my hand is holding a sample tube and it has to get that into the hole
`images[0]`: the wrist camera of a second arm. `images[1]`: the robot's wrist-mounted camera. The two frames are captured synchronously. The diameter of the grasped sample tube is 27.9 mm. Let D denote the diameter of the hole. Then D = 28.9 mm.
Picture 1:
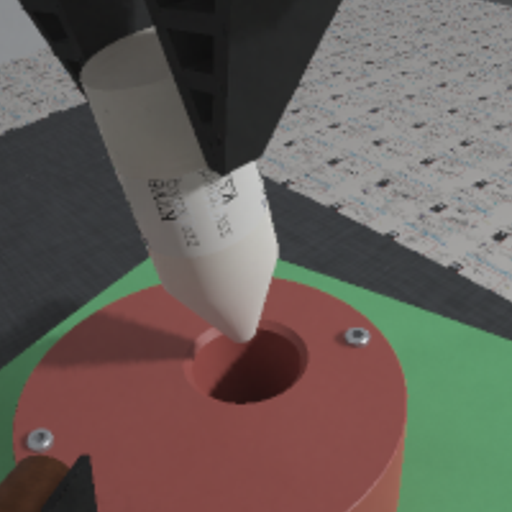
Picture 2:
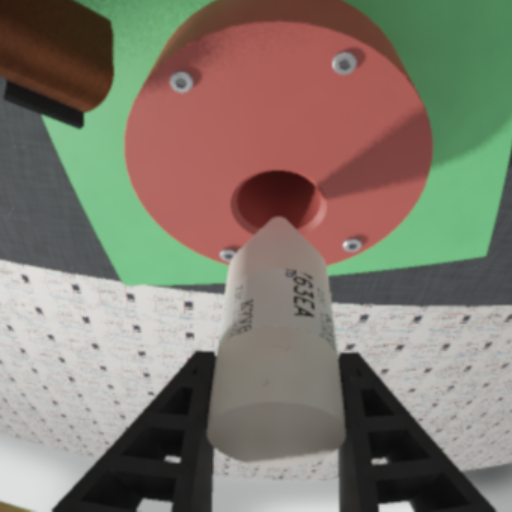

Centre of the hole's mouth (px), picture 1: (245, 358)
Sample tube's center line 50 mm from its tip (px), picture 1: (188, 169)
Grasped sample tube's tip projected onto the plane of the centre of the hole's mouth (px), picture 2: (278, 207)
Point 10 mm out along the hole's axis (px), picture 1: (241, 329)
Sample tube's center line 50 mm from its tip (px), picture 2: (277, 342)
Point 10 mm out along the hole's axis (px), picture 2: (278, 227)
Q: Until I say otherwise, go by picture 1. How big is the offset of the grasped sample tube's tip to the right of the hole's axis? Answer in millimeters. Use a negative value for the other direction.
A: +0.1
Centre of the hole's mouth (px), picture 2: (278, 207)
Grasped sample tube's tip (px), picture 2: (278, 225)
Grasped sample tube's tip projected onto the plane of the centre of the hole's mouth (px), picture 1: (245, 358)
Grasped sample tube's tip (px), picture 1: (242, 332)
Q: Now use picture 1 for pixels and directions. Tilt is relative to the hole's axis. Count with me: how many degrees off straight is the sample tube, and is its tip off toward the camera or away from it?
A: 7 degrees, away from the camera.
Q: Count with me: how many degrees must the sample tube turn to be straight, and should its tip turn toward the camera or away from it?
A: 7 degrees, toward the camera.
